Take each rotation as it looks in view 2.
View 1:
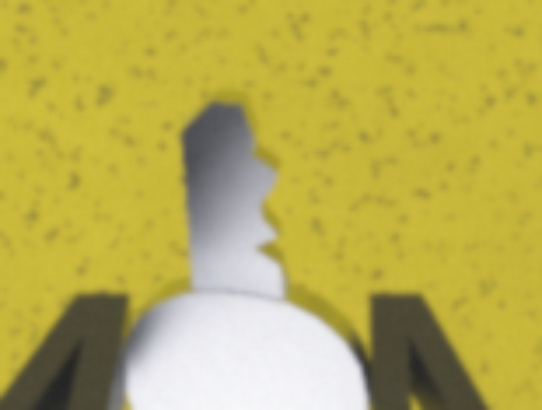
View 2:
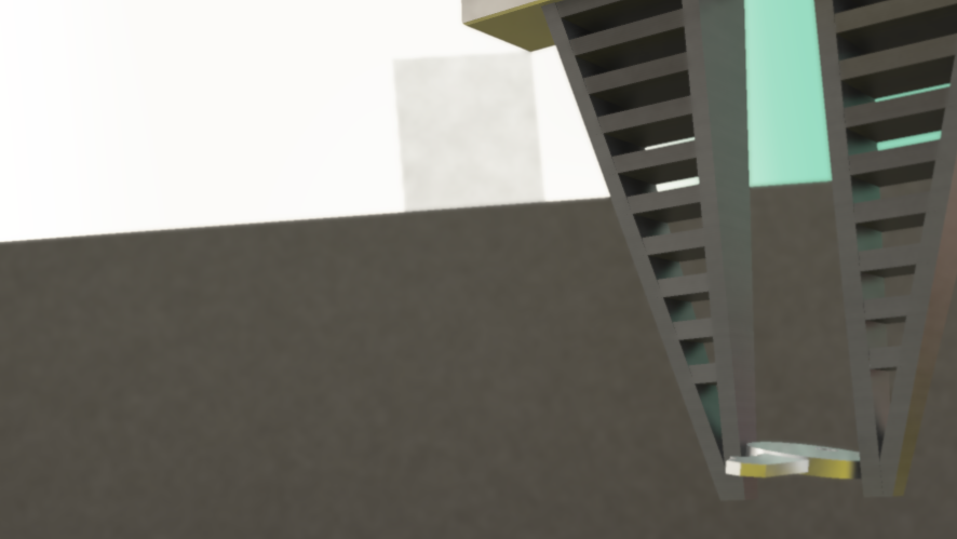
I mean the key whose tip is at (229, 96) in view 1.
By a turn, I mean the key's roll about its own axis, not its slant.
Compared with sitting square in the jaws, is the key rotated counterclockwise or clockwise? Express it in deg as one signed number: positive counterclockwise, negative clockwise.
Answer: -11
